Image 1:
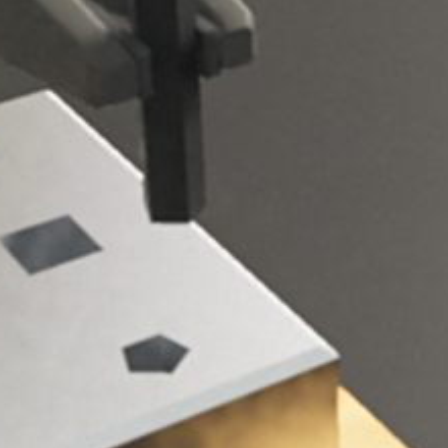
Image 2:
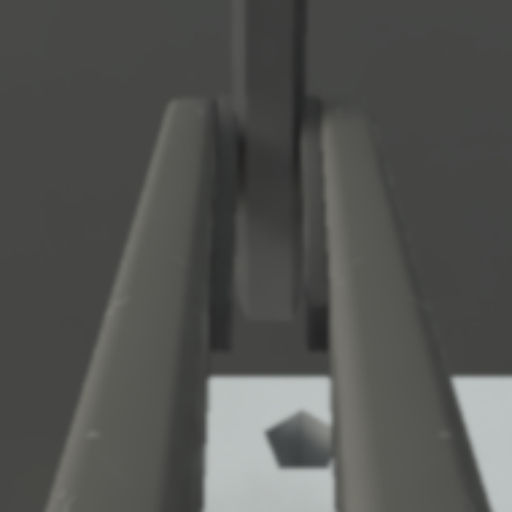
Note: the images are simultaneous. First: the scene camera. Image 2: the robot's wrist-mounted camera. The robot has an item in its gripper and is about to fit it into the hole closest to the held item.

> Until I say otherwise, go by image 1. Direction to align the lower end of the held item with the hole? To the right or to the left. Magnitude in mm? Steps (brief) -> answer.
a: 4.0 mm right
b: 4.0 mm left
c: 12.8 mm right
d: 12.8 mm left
Tip at (173, 210), hole at (154, 355)
Gap along the axis ≈ 22.6 mm
Pushed straight in, it lands at (182, 346)
Its miss has a component of 28.5 px to the right
Scale that way ≈ 7.18 px/mm
Offset = 28.5 / 7.18 = 4.0 mm
Answer: b

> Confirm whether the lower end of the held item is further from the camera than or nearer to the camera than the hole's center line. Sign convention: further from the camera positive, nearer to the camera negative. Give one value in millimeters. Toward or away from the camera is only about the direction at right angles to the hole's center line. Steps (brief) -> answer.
Image 1: tip at (173, 210), hole at (154, 355)
Image 2: tip at (269, 298), hole at (302, 441)
Let g be the gap along the axis, d the offset away from image 1's camera, and s the offset to the right in image 1
s ≈ 4.0 mm
In image 1 it looks 19.0 mm out along the axis: 0.8 g + 0.6 d - 0.01 s = 19.0
In image 2 it looks 15.7 mm out along the axis: 0.69 g - 0.66 d + 0.3 s = 15.7
Solving: g = 22.6 mm, d = 1.6 mm
Answer: 1.6
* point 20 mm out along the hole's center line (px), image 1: (145, 234)
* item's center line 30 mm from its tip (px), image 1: (160, 5)
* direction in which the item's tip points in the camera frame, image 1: [0.03, 0.84, 0.54]
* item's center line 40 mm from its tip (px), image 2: (269, 16)
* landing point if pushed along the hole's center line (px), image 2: (269, 439)
